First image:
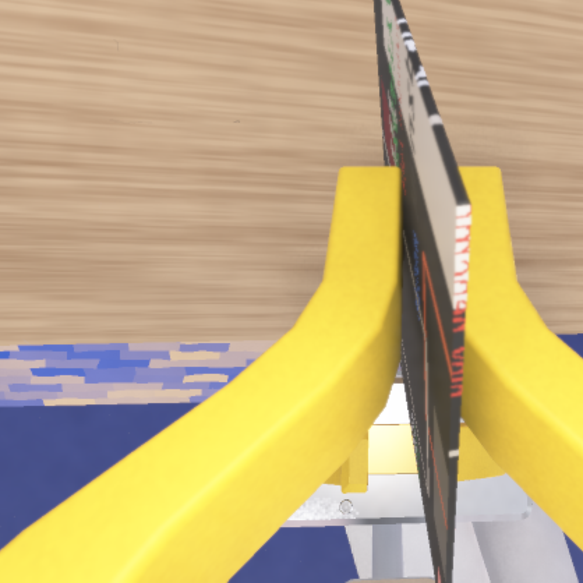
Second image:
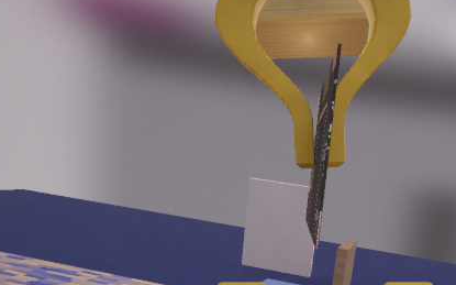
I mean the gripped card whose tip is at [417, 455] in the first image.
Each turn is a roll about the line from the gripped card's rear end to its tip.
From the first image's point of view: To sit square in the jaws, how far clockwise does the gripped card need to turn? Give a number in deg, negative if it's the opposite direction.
10

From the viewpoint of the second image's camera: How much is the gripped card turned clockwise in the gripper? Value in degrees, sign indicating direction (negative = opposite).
10

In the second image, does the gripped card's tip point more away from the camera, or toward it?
Toward

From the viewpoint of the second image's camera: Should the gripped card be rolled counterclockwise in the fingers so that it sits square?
Yes
